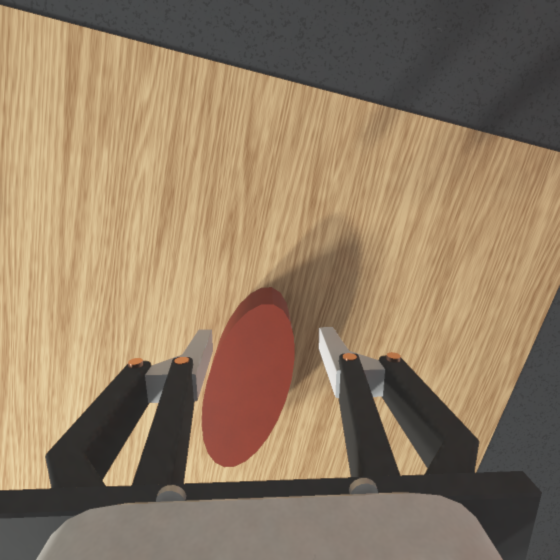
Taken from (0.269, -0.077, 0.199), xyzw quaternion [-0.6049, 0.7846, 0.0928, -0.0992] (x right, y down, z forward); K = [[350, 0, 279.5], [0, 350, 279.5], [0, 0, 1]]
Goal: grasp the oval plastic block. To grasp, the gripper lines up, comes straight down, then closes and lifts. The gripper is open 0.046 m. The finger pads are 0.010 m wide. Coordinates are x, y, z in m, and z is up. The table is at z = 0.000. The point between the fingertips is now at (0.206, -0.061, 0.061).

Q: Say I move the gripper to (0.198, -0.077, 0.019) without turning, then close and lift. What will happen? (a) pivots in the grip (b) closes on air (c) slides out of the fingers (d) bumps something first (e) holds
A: d
